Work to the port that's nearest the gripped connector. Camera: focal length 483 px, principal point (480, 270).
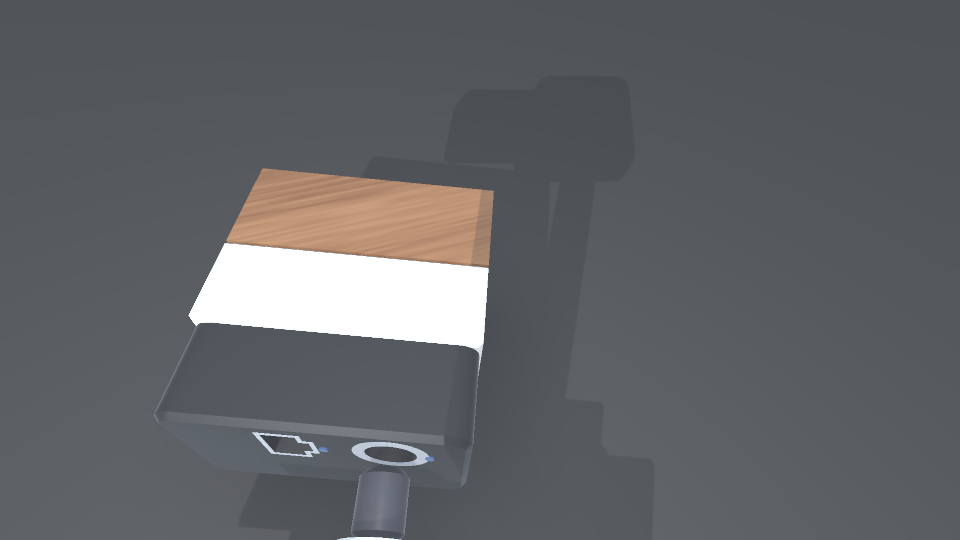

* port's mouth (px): (390, 454)
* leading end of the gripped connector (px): (386, 470)
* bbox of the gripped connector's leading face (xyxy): [368, 465, 403, 474]
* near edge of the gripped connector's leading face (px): (386, 465)
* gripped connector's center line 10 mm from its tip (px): (379, 521)
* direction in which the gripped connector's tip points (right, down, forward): [0.02, -0.80, 0.60]
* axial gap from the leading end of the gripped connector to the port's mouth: 3 mm
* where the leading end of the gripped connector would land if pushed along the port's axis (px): (388, 457)
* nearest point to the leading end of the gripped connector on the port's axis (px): (388, 467)

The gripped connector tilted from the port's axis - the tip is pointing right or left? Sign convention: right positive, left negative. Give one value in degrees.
-3

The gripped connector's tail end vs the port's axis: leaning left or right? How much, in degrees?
3 degrees right

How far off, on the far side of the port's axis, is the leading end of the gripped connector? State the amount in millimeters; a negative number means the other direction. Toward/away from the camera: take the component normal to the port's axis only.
3

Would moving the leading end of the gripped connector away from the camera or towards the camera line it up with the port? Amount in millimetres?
3 mm towards
